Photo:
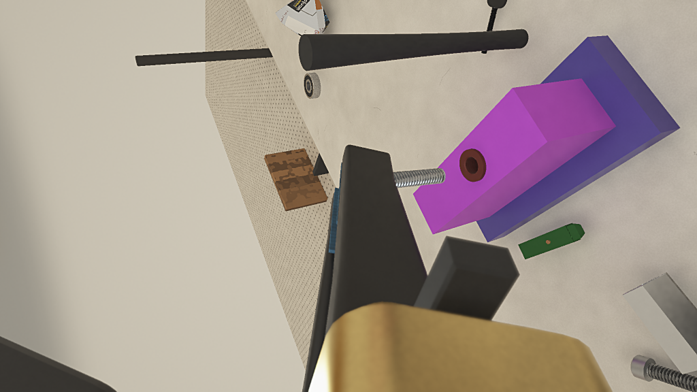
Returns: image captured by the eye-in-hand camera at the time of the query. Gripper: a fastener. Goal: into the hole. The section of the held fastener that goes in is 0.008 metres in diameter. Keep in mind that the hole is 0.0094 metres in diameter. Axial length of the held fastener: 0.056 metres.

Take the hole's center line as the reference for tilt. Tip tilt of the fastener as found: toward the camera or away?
As found, the tip is tilted 4.3° away from the camera.
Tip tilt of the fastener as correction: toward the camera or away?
As correction, the tip should be tilted 4.3° toward the camera.
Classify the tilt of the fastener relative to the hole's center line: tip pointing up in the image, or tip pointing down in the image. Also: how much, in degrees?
Down, 6.0 deg
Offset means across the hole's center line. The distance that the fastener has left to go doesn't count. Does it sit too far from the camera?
No.
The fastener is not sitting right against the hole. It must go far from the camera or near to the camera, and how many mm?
Far from the camera, by 5.3 mm.
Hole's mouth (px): [470, 165]
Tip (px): [440, 175]
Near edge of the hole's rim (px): [476, 164]
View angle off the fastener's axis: 47.6 deg
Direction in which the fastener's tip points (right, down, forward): [0.86, -0.10, 0.50]
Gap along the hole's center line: 25.6 mm
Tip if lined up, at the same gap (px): [433, 174]
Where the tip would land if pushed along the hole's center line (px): [478, 166]
